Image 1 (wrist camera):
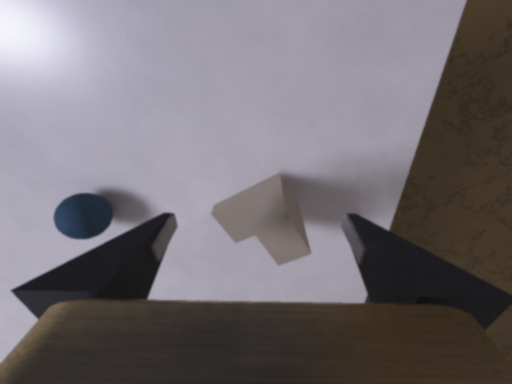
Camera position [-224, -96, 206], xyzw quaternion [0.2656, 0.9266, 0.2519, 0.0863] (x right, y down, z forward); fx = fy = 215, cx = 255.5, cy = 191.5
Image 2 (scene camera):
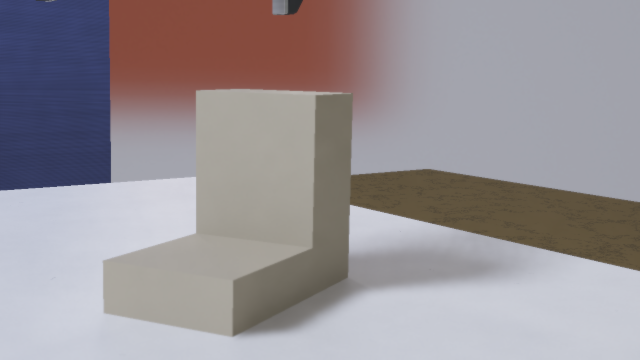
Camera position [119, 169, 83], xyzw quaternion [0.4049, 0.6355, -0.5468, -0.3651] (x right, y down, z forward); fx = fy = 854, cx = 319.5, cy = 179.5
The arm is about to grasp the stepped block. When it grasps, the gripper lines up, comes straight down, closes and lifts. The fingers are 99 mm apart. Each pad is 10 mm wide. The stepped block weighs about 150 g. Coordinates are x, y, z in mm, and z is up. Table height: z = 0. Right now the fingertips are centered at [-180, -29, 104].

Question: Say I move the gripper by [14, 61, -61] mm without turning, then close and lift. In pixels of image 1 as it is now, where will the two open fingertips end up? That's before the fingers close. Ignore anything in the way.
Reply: [230, 228] and [331, 229]

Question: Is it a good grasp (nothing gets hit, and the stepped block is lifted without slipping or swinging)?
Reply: Yes
